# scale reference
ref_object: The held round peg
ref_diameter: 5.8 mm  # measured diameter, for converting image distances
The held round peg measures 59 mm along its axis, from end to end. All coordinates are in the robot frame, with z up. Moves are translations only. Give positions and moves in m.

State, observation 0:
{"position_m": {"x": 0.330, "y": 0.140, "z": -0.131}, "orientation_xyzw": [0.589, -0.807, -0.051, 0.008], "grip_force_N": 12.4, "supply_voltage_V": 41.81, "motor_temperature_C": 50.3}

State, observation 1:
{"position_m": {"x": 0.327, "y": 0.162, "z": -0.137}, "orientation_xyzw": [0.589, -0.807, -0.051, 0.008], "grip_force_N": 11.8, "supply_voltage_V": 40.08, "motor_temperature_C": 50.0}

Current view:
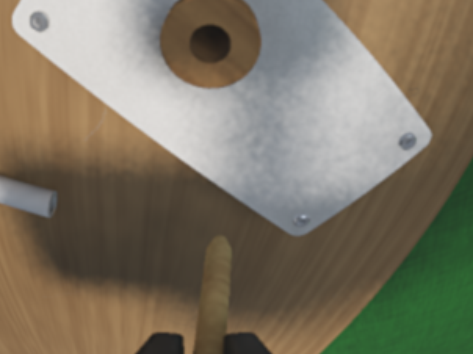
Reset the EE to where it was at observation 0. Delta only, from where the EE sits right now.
{"x": 0.003, "y": -0.022, "z": 0.006}
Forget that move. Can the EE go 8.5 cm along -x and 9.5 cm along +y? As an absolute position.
{"x": 0.242, "y": 0.257, "z": -0.137}
